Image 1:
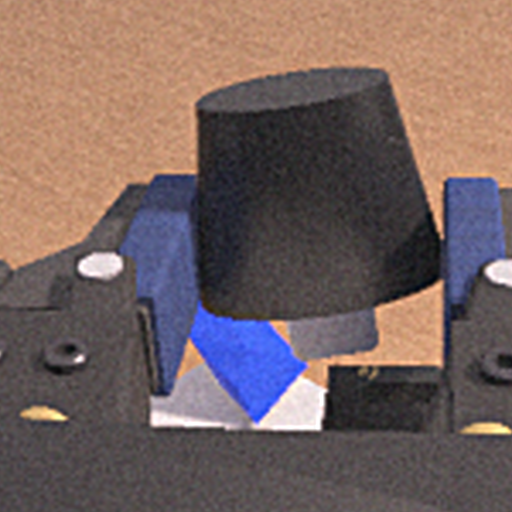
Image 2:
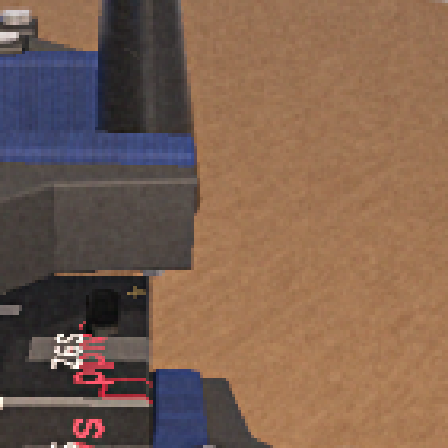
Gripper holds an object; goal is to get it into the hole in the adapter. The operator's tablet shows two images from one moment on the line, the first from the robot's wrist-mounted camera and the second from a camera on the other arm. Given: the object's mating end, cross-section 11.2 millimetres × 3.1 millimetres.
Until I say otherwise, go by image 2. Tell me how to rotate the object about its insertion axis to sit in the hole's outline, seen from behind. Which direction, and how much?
Clockwise, 8.1 degrees

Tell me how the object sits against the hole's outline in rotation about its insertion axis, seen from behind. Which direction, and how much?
Counterclockwise, 8.1 degrees

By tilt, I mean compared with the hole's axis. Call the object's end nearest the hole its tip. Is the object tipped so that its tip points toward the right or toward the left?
Its tip points toward the right.

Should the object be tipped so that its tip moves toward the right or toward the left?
Its tip should move toward the left.

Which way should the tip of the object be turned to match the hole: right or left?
Left

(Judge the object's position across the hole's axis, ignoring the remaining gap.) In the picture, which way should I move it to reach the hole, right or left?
left

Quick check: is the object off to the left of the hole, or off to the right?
It's off to the right.

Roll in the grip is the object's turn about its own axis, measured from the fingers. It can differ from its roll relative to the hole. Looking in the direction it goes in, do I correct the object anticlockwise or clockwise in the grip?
clockwise

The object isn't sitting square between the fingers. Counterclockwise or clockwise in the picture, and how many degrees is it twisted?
Counterclockwise, 8.2°

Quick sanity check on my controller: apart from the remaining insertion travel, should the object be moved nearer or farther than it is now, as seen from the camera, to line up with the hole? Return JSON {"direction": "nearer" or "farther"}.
{"direction": "nearer"}

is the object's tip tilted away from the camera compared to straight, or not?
no

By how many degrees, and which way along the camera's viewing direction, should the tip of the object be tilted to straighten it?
6.0° away from the camera
